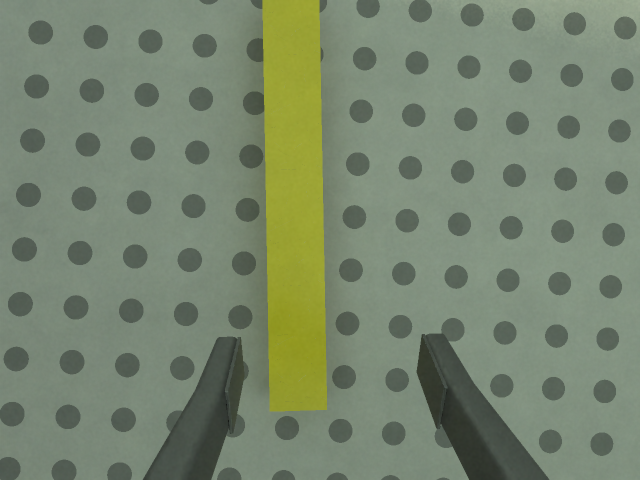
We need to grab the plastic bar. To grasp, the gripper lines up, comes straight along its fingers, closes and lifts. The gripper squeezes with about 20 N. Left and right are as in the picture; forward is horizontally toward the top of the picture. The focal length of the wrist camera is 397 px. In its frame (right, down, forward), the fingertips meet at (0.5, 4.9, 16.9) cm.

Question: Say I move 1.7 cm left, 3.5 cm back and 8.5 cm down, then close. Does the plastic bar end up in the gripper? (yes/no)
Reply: yes

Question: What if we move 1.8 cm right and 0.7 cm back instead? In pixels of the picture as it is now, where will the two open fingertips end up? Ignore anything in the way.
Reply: (285, 371) and (459, 368)

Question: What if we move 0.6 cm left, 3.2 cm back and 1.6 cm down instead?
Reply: (235, 415) and (397, 412)

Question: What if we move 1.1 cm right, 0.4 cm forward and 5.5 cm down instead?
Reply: (278, 321) and (410, 320)

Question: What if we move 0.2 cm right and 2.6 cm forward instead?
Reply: (248, 294) and (424, 291)

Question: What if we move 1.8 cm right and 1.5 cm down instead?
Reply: (286, 346) and (447, 344)

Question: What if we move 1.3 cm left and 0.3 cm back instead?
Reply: (210, 363) and (387, 360)

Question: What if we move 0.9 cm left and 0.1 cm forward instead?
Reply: (222, 354) and (399, 351)

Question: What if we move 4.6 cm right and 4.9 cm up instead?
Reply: (369, 400) and (609, 395)
